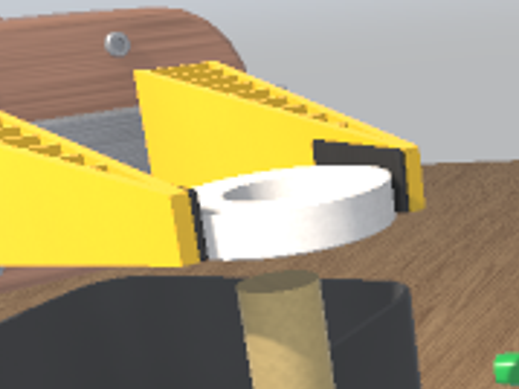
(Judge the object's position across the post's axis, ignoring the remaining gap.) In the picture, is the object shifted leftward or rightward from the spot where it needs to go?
It's shifted rightward.

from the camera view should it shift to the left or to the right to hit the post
to the left

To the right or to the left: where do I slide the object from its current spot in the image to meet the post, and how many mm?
To the left, 2.3 mm
